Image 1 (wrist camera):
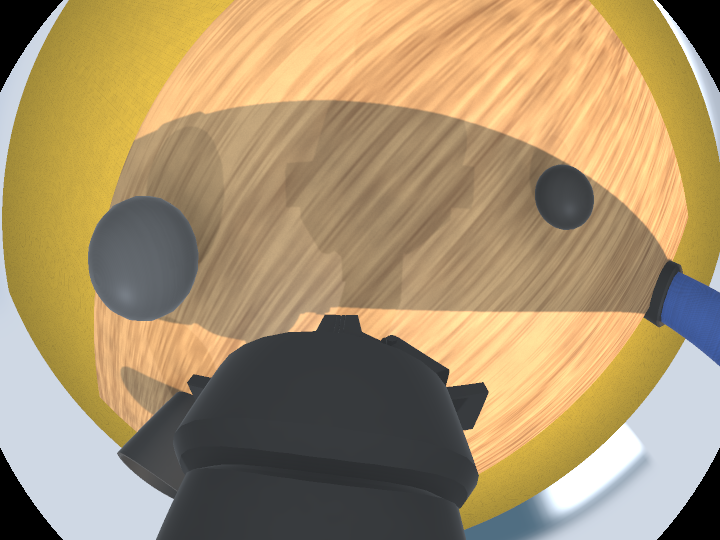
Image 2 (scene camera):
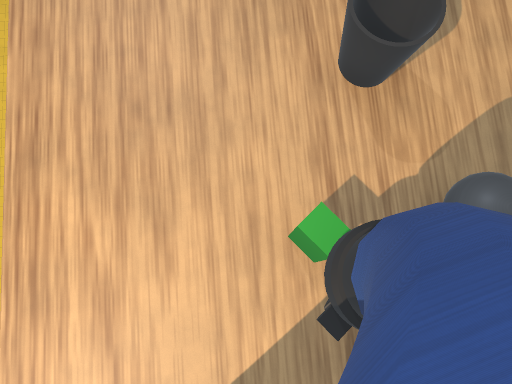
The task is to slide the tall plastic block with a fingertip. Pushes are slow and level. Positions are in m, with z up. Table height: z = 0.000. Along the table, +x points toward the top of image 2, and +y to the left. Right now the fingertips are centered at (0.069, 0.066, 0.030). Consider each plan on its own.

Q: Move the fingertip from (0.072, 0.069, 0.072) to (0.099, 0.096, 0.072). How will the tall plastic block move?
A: It starts to tip over.

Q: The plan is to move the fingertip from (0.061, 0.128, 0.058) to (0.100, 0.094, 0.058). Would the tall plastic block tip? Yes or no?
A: Yes

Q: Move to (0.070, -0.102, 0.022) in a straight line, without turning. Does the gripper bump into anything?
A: Yes.
